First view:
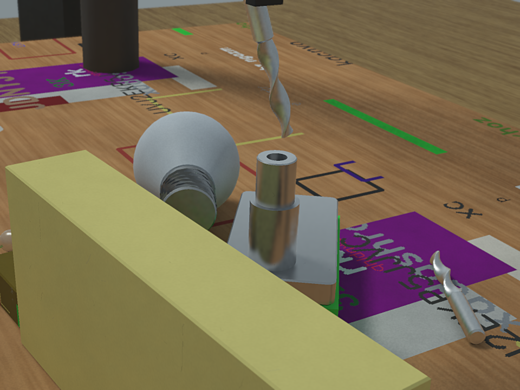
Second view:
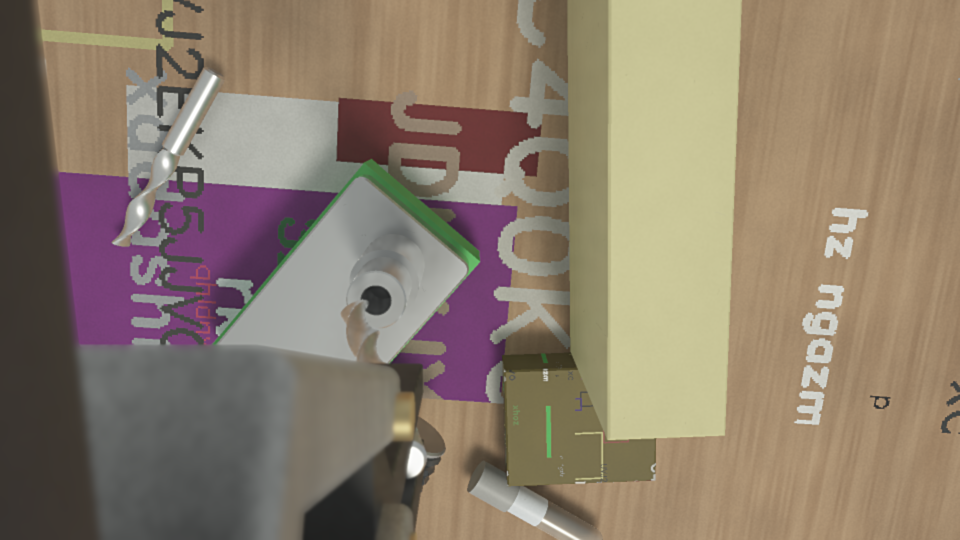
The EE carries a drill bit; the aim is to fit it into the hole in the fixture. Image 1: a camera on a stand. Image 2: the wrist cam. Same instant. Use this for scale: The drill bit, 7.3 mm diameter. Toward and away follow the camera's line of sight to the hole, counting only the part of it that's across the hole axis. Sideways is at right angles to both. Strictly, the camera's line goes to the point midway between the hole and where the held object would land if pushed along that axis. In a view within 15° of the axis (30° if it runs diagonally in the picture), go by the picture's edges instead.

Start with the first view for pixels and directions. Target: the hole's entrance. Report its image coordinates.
x=277, y=156
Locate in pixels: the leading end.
x=287, y=133
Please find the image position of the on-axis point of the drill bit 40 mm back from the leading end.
x=261, y=30
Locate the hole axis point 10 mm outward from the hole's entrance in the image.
x=278, y=131
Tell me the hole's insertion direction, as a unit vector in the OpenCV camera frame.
[-0.04, 0.91, 0.40]
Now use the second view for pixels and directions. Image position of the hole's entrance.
x=376, y=300
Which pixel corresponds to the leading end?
x=354, y=308
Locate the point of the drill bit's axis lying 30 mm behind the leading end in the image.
x=372, y=362
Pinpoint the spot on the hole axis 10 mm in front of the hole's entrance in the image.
x=370, y=311
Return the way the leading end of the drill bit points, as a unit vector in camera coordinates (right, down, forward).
[-0.27, -0.31, 0.91]
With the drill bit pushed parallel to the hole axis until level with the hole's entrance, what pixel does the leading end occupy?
x=359, y=299
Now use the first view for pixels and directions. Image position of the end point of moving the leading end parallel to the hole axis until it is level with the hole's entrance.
x=286, y=155
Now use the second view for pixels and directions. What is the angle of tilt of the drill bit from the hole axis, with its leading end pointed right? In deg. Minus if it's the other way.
-16
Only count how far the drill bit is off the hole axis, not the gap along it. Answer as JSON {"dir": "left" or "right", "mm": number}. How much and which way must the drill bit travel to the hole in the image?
{"dir": "right", "mm": 3.7}
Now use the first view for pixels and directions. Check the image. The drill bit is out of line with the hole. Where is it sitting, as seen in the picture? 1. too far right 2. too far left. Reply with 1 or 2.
1
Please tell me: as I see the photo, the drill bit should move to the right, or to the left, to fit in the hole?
To the left
